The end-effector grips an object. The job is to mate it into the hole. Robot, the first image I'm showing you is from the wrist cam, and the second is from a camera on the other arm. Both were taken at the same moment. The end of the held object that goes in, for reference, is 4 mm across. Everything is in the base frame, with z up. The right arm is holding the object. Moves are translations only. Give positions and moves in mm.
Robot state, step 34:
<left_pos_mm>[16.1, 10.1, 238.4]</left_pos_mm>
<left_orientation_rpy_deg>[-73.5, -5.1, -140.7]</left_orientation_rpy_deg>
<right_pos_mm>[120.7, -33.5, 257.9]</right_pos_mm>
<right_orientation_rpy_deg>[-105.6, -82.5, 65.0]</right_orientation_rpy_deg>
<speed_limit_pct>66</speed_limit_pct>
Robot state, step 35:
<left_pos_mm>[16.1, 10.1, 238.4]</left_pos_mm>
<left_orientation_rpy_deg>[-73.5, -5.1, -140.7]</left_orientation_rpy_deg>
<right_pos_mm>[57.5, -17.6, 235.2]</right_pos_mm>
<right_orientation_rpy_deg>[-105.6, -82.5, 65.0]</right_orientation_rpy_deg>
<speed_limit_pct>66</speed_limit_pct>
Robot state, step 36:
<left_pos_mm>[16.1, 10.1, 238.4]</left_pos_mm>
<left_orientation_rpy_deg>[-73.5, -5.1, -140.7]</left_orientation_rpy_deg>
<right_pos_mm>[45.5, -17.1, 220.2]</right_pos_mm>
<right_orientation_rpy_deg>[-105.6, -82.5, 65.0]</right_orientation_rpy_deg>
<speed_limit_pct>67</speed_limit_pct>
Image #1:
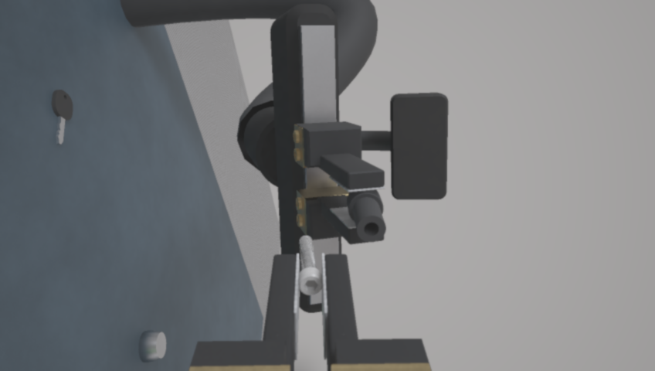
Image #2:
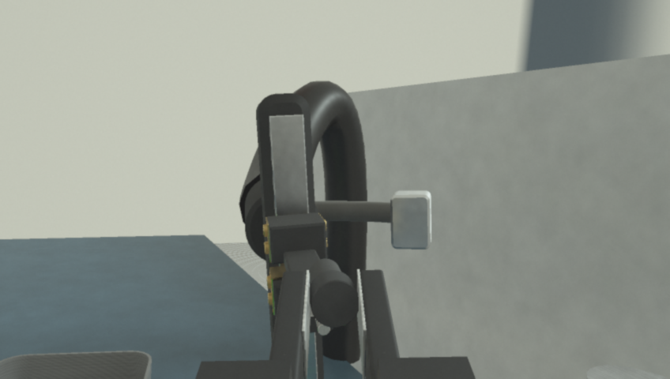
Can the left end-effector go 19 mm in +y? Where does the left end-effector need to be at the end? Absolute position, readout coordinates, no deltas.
[16.1, 29.1, 238.4]
